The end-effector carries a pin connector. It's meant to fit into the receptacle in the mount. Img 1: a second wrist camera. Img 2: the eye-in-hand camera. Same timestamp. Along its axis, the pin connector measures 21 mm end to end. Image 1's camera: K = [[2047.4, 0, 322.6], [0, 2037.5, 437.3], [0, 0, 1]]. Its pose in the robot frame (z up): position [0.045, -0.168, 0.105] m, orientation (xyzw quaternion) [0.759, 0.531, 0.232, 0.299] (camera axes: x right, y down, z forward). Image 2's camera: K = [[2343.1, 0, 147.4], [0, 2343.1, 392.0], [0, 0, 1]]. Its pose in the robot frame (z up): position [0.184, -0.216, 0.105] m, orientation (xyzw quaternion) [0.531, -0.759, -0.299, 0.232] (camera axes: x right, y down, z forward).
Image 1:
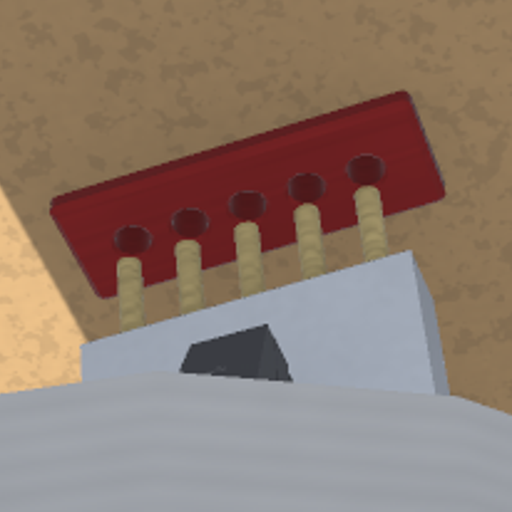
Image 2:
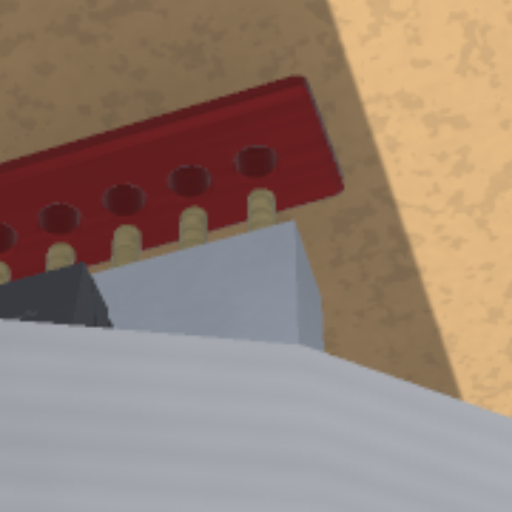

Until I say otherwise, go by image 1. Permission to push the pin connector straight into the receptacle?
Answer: Not yet. Swing the pin connector's rear end 4.1° left and 9.6° toward the camera, pivoting on its leading end. Then slide it straight in.
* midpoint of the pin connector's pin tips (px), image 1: (246, 230)
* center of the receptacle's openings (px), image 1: (247, 208)
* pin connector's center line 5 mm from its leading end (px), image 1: (254, 299)
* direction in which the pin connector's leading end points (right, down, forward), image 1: [-0.10, -0.81, 0.58]
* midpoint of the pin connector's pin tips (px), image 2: (127, 236)
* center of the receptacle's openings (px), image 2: (124, 203)
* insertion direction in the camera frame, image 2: [-0.03, -0.70, 0.71]
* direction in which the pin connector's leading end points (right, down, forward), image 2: [0.04, -0.57, 0.82]
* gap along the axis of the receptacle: 2.3 mm
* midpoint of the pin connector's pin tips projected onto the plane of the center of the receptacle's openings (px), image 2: (126, 207)
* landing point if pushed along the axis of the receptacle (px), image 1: (246, 204)
